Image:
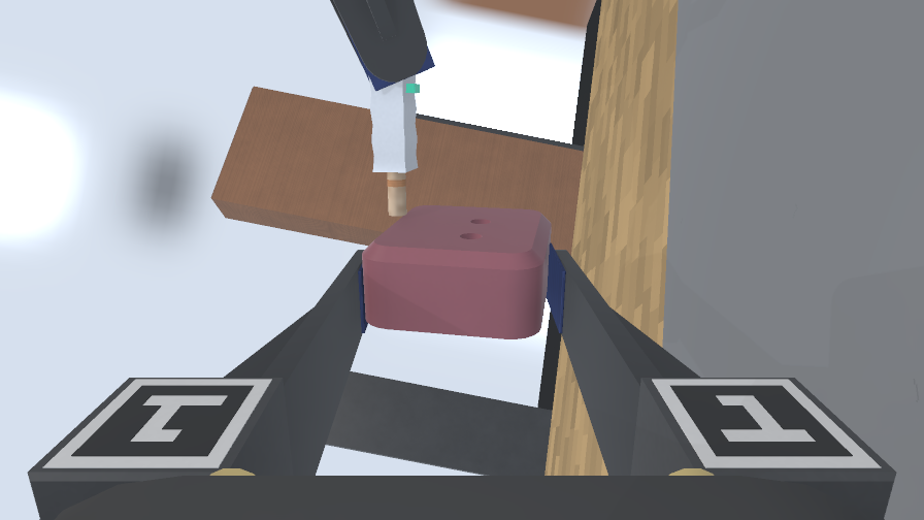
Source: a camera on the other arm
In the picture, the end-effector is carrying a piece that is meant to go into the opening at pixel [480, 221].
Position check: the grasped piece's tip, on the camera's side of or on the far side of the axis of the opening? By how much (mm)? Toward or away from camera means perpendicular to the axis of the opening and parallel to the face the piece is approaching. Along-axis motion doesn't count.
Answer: far side, 3.7 mm
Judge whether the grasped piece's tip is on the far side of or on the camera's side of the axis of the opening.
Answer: far side
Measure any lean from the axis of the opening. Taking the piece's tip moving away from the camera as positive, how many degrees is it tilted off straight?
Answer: -3°
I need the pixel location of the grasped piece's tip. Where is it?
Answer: (397, 214)
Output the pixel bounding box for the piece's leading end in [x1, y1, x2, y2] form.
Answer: [388, 213, 406, 216]
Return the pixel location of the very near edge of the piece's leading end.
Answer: (397, 216)
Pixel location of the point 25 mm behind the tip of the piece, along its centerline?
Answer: (393, 98)
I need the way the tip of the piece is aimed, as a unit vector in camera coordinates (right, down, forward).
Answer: [0.01, 0.97, 0.26]
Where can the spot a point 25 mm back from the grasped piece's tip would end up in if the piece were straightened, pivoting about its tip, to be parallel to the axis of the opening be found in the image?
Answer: (393, 98)
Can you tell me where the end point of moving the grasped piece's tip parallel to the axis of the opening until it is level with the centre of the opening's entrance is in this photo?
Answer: (397, 218)
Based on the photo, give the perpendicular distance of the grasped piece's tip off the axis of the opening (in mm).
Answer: 18.6 mm
